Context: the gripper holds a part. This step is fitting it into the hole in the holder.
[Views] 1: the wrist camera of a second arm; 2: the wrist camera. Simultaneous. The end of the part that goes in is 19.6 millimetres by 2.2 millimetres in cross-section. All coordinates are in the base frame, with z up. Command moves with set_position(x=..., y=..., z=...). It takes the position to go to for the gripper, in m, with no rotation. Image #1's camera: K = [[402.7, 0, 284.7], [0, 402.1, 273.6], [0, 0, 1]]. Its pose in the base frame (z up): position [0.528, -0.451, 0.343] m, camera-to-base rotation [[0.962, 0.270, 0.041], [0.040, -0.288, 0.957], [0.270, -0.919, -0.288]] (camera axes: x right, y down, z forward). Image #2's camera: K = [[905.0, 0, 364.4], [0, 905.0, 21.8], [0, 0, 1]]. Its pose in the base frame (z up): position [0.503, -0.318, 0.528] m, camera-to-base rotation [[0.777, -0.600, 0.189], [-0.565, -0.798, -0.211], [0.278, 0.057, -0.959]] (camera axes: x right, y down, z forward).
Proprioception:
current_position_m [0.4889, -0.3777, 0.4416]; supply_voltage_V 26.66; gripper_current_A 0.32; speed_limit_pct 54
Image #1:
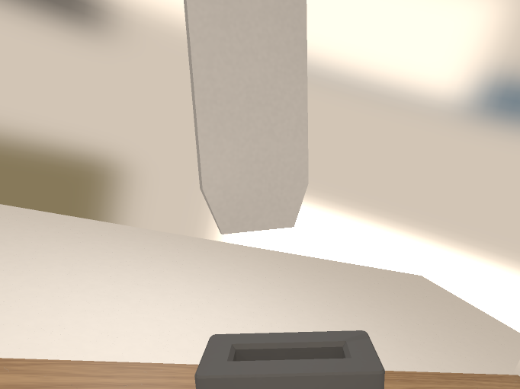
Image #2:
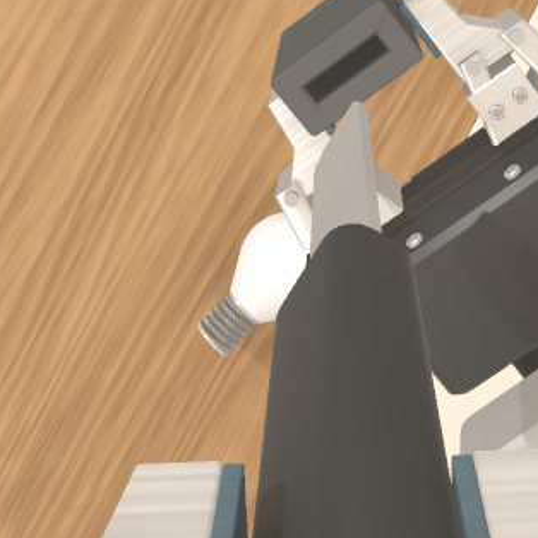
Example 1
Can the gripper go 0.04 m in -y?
set_position(x=0.4889, y=-0.4177, z=0.4416)
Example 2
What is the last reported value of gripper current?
0.32 A
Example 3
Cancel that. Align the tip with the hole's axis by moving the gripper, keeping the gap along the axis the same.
set_position(x=0.4936, y=-0.3741, z=0.4430)
